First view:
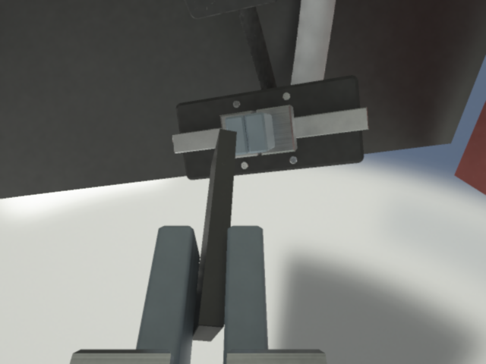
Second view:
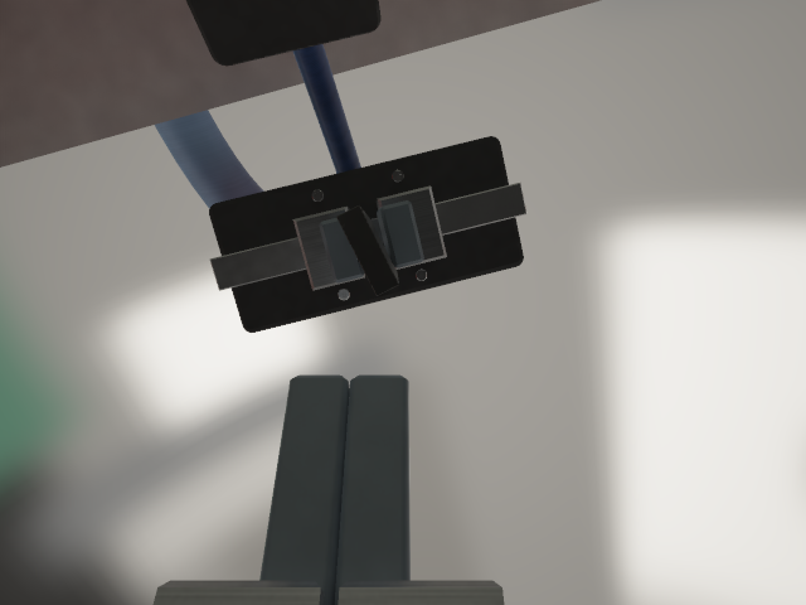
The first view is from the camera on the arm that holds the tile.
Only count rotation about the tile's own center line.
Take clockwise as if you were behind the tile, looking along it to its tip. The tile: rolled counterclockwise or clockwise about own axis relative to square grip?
Clockwise
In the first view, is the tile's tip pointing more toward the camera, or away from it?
Away
